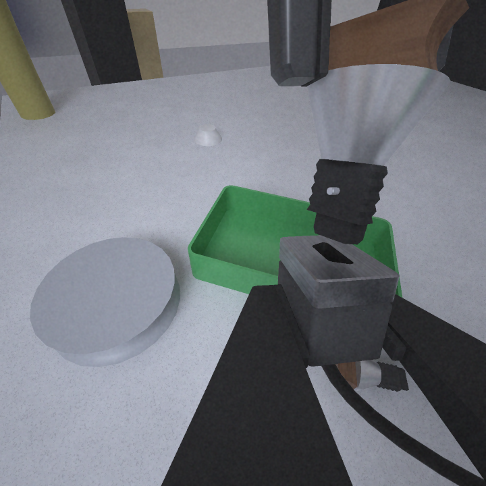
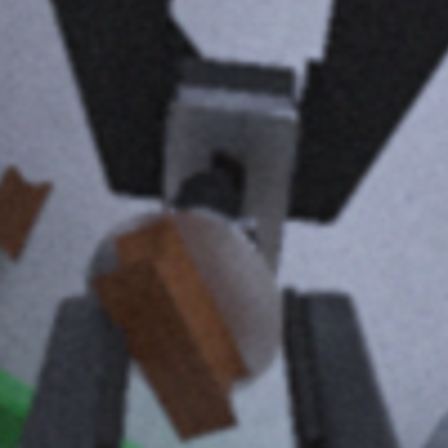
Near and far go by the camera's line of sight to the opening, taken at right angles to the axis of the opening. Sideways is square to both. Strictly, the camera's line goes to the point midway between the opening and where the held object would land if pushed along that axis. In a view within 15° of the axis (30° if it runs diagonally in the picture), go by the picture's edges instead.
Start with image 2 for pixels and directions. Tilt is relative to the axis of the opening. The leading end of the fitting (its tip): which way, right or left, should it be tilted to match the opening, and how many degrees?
Left, 7°
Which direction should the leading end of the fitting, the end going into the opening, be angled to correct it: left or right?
left
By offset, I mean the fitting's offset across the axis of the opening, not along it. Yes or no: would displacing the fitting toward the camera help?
No
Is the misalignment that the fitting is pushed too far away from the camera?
No
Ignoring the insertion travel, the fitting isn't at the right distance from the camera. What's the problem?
It's too close to the camera.
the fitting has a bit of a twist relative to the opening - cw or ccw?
ccw
